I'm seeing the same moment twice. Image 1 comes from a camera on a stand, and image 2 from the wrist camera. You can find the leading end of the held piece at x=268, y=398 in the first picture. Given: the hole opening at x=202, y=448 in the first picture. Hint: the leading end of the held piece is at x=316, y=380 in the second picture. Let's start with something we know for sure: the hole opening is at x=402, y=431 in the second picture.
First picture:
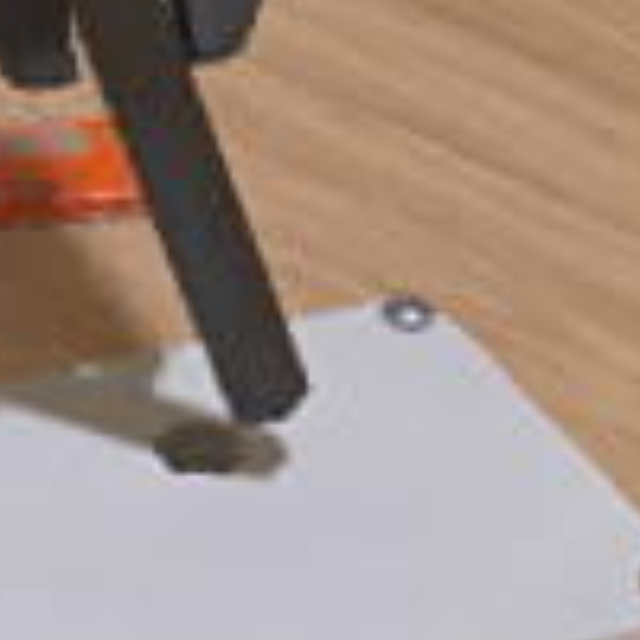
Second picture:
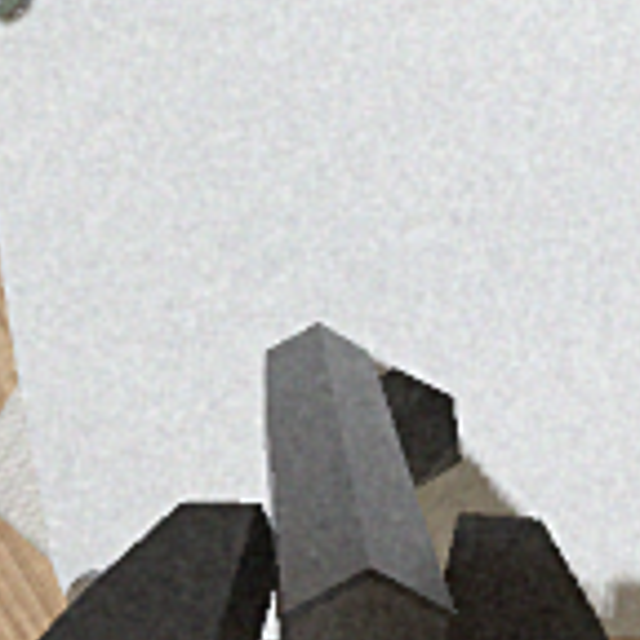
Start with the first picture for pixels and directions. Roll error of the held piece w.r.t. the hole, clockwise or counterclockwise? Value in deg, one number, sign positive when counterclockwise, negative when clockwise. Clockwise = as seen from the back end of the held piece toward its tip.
-9

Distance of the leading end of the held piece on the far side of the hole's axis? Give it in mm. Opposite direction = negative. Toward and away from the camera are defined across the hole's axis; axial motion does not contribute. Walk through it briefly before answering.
The first picture: tip at x=268, y=398, hole at x=202, y=448
The second picture: tip at x=316, y=380, hole at x=402, y=431
Let g be the gap along the axis, d the offset away from the first picture's camera, and s the offset to the right in the first picture
s ≈ 8.0 mm
In the first picture it looks 6.4 mm out along the axis: 0.85 g + 0.52 d = 6.4
In the second picture it looks 2.2 mm out along the axis: 0.4 g + 0.86 d + 0.33 s = 2.2
Solving: g = 11.0 mm, d = -5.6 mm
Answer: -5.6

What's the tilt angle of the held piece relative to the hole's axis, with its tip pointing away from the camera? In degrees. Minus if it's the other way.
10

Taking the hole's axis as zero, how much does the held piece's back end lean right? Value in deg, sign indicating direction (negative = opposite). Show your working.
Tip at x=268, y=398
50 mm back along its center line: x=140, y=70
If it were straight, that would be at x=282, y=17
The difference has a component of 139.6 px left
At about 8.71 px/mm, that's 139.6 / 8.71 = 16.0 mm
Its back end leans asin(16.0 / 50) = 19° that way, so its tip points right
Answer: -19

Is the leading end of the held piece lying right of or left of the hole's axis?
right
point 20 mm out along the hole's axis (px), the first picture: x=206, y=305
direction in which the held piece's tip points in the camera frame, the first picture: [0.26, 0.57, 0.78]
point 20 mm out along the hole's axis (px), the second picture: x=344, y=493
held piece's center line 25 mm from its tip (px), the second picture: x=329, y=450
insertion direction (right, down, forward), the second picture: [0.08, -0.25, 0.96]
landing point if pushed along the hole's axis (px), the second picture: x=350, y=352
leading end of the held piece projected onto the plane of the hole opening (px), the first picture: x=265, y=475
